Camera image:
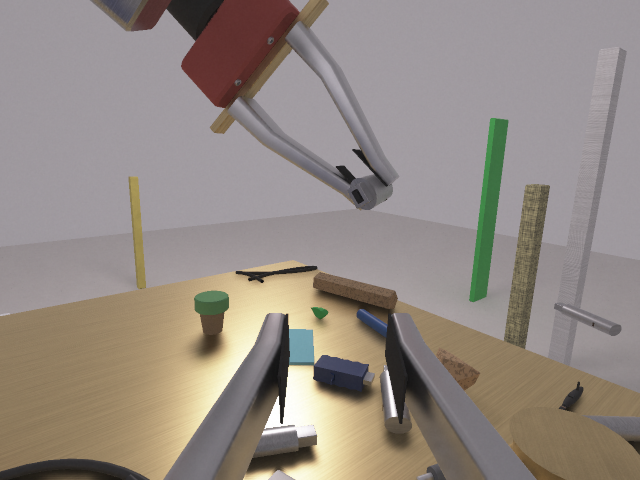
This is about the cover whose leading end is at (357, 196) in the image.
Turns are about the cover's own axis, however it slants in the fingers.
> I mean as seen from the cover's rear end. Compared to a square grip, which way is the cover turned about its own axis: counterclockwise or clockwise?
Counterclockwise
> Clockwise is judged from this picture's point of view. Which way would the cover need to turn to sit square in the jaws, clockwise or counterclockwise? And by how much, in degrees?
Counterclockwise, 12.7°
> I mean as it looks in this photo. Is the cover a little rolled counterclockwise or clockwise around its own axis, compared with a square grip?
Clockwise
